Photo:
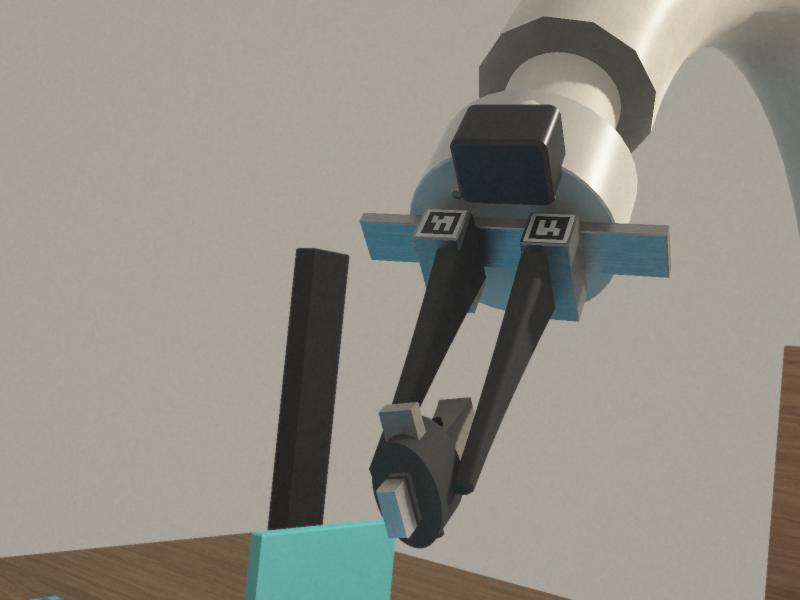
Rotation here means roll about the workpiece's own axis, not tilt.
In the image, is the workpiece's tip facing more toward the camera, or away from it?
toward

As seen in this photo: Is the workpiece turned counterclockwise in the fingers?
yes

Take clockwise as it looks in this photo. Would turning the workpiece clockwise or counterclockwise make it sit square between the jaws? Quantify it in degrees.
clockwise, 12 degrees

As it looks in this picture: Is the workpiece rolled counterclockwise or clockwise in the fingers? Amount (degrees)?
counterclockwise, 12 degrees

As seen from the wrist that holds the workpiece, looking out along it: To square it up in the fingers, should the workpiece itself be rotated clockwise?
no
